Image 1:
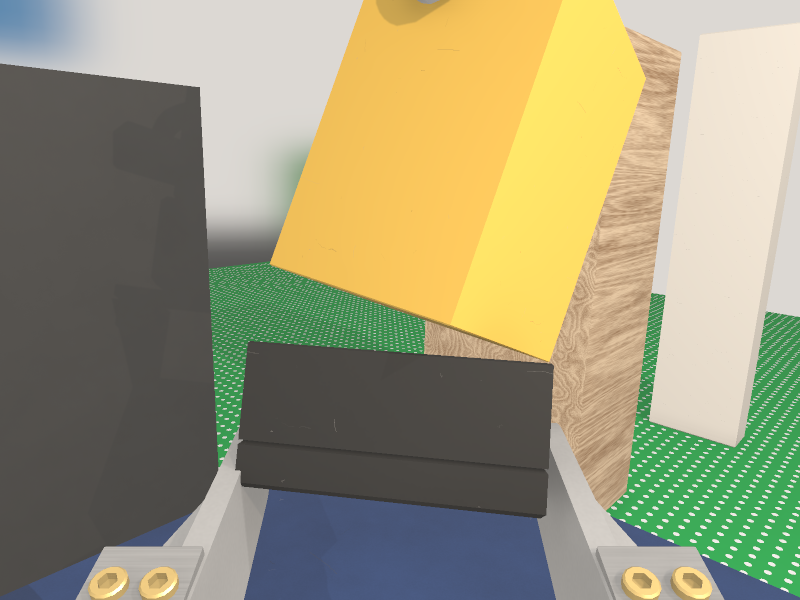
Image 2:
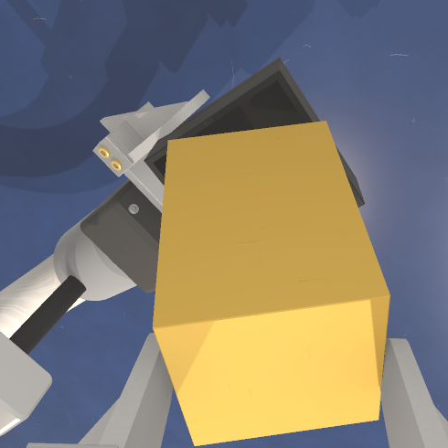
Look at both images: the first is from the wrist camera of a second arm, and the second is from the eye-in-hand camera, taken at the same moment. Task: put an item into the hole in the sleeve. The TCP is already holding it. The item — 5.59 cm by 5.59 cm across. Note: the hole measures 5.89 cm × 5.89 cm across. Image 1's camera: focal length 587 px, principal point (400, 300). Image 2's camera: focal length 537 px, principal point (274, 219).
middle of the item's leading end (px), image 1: (414, 315)
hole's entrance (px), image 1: (411, 353)
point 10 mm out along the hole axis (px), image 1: (414, 315)
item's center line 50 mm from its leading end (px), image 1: (476, 137)
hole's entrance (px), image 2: (256, 183)
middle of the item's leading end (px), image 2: (255, 193)
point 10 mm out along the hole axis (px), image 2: (255, 192)
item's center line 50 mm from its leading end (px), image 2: (268, 288)
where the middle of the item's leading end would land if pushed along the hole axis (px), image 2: (256, 183)
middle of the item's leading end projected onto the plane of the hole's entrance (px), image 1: (411, 353)

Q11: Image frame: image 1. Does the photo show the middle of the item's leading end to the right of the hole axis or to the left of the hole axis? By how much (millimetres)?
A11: right, 0.1 mm

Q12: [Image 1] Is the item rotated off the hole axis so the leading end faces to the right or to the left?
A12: left

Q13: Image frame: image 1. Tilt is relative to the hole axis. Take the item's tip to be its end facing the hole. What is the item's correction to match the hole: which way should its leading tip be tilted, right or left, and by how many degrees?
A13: Right, 15 degrees

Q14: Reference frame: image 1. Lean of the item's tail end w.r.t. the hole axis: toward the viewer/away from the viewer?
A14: toward

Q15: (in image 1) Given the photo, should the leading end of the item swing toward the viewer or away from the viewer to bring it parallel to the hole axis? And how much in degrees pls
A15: toward, 3 deg

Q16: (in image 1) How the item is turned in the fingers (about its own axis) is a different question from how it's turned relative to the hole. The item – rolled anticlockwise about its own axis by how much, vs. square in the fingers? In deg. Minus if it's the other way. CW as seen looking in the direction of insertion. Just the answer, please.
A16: 5

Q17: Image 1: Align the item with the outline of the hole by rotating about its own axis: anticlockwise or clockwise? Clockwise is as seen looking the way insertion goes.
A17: anticlockwise

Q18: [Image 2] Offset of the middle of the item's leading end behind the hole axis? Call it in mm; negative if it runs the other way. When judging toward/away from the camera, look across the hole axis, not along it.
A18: 0.1

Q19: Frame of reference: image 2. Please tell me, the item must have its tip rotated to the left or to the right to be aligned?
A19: To the right.
